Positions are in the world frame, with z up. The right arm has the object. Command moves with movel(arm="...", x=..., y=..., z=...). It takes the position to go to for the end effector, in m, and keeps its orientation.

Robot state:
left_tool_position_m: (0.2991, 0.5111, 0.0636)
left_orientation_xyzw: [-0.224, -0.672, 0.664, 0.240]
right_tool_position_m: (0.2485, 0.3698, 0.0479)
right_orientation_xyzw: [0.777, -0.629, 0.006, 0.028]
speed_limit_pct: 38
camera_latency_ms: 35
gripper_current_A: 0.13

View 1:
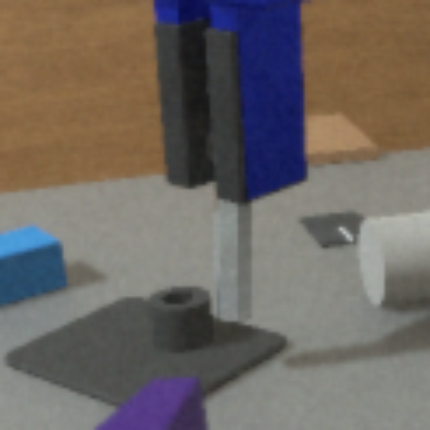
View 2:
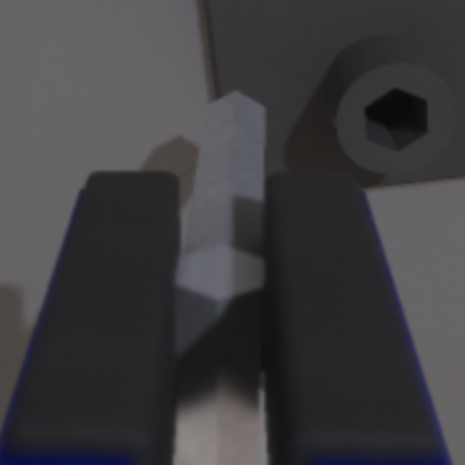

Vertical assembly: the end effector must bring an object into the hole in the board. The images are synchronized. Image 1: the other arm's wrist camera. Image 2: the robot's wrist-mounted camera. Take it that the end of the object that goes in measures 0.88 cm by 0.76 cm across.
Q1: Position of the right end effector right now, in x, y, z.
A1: (0.2485, 0.3698, 0.0479)
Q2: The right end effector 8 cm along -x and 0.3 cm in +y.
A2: movel(arm="right", x=0.1685, y=0.3728, z=0.0479)
